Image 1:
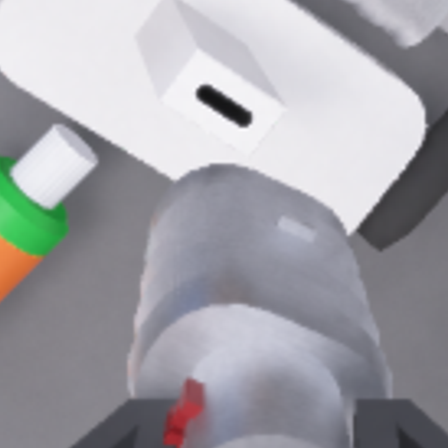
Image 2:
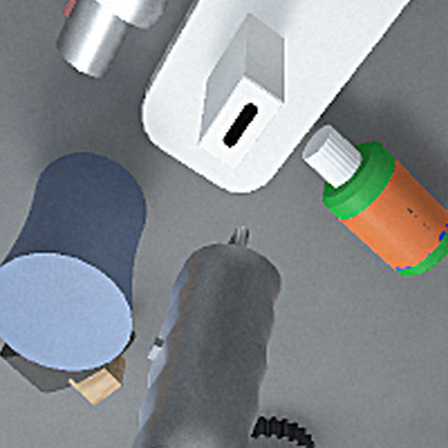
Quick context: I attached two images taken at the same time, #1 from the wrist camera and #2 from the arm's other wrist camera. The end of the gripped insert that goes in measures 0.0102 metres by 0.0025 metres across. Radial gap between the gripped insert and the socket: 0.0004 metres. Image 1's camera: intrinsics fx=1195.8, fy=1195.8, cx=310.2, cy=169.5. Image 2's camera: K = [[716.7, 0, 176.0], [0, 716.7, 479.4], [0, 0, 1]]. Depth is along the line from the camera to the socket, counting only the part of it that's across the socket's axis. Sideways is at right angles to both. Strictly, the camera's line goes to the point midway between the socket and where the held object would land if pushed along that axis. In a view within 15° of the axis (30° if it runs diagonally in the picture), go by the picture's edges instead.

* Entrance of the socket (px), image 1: (224, 106)
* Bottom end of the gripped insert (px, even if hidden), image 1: (248, 214)
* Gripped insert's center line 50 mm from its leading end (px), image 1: (262, 392)
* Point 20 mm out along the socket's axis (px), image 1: (250, 155)
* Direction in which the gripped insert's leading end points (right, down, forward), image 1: [-0.08, -0.29, 0.95]
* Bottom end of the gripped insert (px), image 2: (234, 244)
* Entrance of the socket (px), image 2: (239, 125)
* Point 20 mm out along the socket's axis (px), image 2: (236, 173)
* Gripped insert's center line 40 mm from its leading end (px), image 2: (196, 418)
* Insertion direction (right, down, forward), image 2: [0.09, -0.79, 0.61]
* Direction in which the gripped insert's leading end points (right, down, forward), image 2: [0.20, -0.88, 0.44]
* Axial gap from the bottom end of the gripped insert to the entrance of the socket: 38.4 mm
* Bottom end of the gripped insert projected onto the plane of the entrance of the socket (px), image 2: (241, 143)
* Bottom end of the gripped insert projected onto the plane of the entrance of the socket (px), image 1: (199, 108)

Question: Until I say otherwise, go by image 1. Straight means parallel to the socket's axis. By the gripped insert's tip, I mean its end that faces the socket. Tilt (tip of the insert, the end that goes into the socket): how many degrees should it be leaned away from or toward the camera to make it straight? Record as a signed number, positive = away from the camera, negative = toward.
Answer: -11°

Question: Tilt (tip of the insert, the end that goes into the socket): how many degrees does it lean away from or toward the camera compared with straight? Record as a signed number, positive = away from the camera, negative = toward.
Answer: 11°

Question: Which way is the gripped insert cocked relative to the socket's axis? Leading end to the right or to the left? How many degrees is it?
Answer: Right, 6°

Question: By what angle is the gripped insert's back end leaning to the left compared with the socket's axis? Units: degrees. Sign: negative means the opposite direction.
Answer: 6

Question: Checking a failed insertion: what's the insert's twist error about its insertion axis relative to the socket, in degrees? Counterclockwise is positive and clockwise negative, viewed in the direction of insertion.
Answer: 11°

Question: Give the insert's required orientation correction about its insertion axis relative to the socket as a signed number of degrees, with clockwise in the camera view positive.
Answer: 11°

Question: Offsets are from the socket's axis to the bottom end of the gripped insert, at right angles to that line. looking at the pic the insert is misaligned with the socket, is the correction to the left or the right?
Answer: to the right

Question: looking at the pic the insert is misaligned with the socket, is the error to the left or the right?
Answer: to the left

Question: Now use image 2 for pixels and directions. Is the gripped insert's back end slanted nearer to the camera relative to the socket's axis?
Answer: No

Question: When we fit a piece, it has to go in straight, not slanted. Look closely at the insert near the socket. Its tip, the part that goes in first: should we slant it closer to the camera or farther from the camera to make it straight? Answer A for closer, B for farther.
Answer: B

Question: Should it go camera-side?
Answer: Yes.

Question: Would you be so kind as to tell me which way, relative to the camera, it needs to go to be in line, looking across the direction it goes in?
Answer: Toward the camera
